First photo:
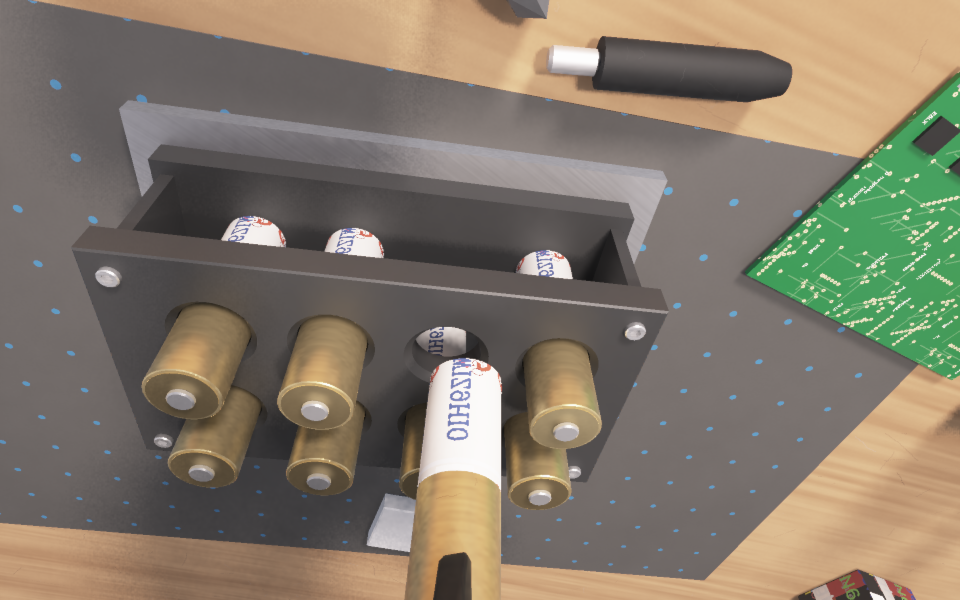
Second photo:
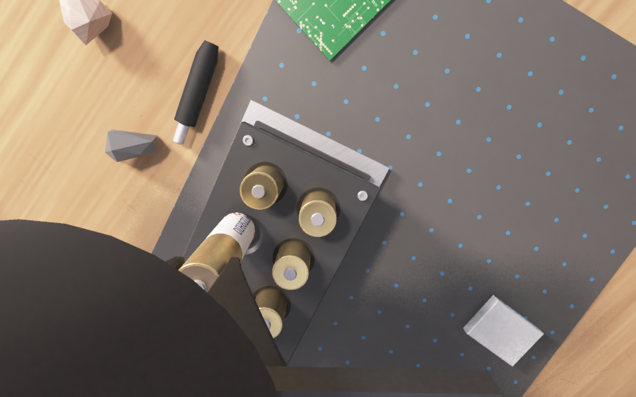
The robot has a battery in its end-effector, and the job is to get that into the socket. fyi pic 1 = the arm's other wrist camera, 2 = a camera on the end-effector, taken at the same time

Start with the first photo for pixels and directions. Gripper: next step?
Tilt the battery's rear end 2 degrees right, pivoting on its tip. Move the battery 4.2 mm left and 1.5 mm away from the camera. Then guide it straight in.
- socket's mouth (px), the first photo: x=446, y=357
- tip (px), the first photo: x=465, y=381
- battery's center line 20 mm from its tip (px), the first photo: x=460, y=467
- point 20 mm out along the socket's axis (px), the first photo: x=442, y=434
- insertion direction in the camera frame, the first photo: [-0.01, -0.66, 0.76]
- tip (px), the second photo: x=237, y=229
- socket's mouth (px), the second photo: x=241, y=234
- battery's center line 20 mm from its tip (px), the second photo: x=224, y=247
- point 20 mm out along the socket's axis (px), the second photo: x=230, y=250
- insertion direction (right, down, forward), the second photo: [0.02, -0.21, 0.98]
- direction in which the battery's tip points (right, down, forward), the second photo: [0.02, -0.24, 0.97]
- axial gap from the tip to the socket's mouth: 7.9 mm
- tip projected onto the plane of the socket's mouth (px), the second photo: x=241, y=224
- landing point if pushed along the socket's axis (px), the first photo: x=466, y=352
